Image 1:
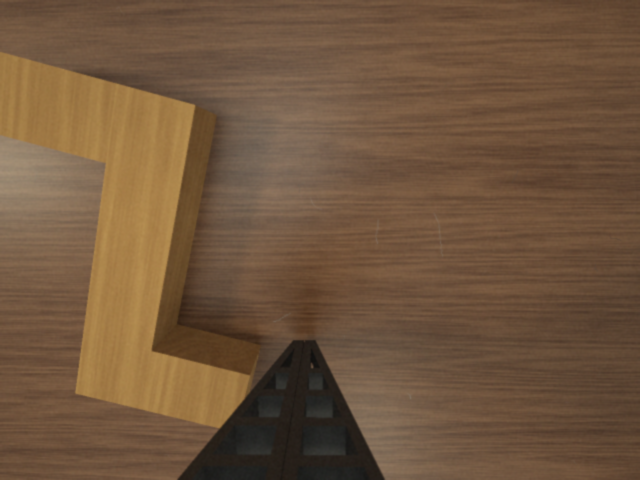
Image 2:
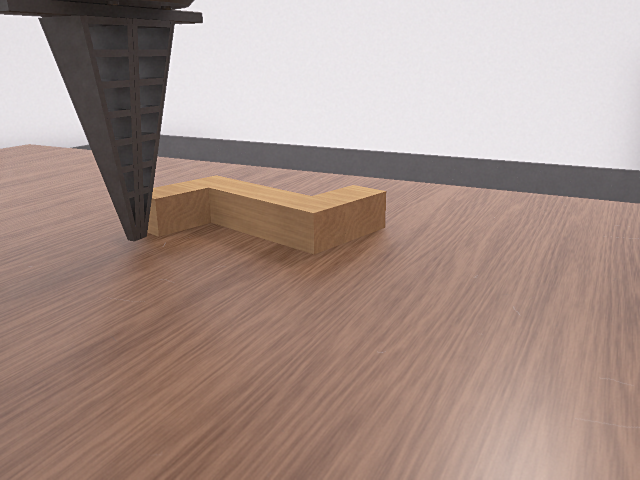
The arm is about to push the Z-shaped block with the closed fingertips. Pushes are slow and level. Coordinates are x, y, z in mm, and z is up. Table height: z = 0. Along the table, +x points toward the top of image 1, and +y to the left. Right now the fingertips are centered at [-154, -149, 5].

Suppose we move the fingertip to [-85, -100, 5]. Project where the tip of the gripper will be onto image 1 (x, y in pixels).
[171, 176]

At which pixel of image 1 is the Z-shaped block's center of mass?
[146, 254]

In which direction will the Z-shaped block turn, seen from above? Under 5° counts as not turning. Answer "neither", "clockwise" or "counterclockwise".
counterclockwise
